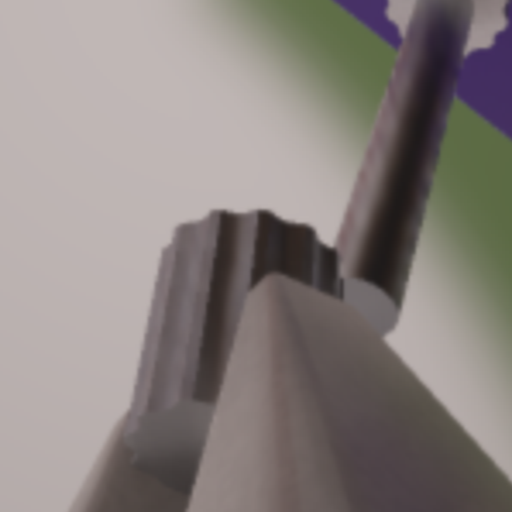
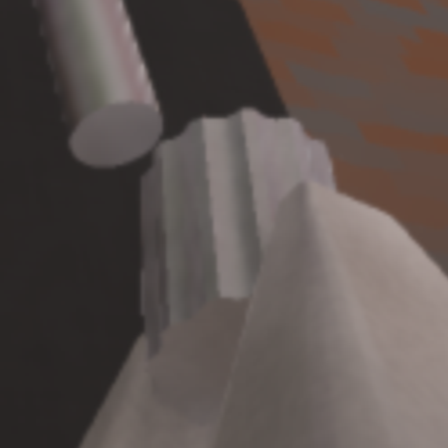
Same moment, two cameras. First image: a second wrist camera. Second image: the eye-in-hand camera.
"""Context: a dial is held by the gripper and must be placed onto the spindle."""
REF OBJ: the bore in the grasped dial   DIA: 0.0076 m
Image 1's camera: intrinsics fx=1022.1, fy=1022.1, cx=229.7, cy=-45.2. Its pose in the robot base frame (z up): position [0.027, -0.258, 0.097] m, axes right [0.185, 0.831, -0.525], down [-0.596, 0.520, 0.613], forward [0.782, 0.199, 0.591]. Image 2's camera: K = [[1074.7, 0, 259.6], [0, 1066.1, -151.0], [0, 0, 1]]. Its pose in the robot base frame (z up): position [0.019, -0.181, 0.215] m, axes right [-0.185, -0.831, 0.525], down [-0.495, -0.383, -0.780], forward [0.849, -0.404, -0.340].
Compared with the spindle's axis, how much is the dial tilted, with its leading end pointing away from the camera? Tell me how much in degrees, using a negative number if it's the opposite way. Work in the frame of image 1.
-3
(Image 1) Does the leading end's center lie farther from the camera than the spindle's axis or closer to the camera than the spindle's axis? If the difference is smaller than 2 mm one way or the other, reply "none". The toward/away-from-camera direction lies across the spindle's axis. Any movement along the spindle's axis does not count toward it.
closer
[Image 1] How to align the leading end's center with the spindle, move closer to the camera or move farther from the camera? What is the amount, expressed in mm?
4 mm farther
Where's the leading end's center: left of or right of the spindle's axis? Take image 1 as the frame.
left
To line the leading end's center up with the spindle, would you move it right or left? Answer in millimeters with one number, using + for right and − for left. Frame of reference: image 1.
9
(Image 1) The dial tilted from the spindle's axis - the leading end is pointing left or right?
left
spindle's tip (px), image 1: (357, 308)
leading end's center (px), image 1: (252, 267)
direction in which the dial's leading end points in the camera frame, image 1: [0.12, -0.60, 0.79]
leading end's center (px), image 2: (237, 180)
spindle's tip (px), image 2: (117, 134)
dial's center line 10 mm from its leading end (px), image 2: (250, 285)
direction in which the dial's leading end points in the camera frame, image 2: [-0.12, -0.50, 0.86]
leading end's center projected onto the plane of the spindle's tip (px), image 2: (224, 150)
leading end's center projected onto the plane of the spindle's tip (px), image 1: (263, 239)
